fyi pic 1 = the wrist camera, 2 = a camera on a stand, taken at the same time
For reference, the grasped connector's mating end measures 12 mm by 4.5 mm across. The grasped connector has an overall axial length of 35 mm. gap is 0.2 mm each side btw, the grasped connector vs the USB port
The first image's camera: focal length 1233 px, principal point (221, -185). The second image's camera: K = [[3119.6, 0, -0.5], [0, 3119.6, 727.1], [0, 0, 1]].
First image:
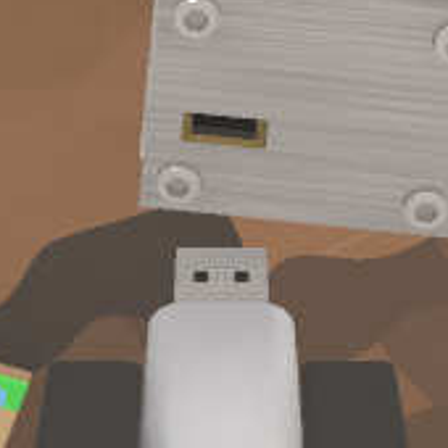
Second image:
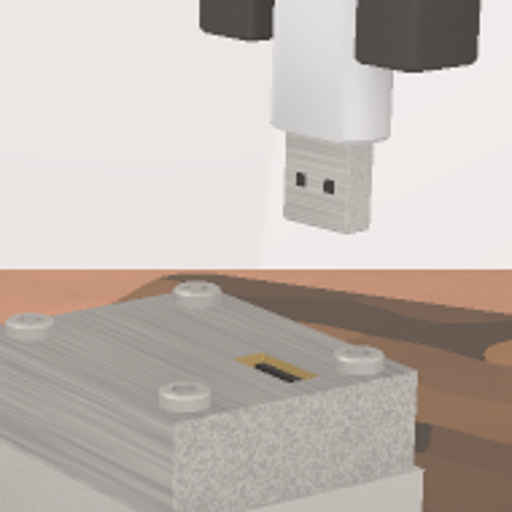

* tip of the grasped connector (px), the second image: (326, 224)

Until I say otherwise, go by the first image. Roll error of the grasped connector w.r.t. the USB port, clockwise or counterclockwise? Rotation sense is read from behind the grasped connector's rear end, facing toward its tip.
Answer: counterclockwise

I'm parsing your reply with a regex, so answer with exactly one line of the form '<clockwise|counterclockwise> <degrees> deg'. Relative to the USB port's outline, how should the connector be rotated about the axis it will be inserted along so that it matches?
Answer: clockwise 6 deg
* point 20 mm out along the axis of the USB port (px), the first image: (221, 219)
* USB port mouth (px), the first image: (224, 130)
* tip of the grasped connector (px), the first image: (221, 259)
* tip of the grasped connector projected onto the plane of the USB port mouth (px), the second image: (321, 355)
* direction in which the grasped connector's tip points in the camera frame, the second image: [0.00, 0.93, 0.37]
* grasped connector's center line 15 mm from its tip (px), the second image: (330, 109)
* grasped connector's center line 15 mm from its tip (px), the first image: (221, 345)

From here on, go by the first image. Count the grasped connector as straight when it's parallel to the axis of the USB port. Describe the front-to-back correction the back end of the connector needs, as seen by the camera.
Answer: Leaning toward the camera

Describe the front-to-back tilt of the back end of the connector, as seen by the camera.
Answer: Leaning away from the camera
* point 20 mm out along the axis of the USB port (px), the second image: (279, 218)

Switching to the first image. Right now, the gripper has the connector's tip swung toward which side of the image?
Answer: Left
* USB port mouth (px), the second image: (275, 367)
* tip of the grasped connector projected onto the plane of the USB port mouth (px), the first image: (224, 178)
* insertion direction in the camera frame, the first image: [0.03, -0.33, 0.94]
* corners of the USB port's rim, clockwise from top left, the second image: (232, 358), (262, 352), (319, 376), (288, 383)
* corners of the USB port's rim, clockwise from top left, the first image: (183, 111), (269, 120), (265, 149), (180, 141)

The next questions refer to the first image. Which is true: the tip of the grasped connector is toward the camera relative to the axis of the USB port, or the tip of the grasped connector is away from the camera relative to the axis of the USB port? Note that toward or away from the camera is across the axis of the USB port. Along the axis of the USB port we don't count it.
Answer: away

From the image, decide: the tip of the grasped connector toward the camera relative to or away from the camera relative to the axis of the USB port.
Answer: away

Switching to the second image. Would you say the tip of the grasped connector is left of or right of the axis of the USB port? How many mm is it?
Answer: 6 mm right
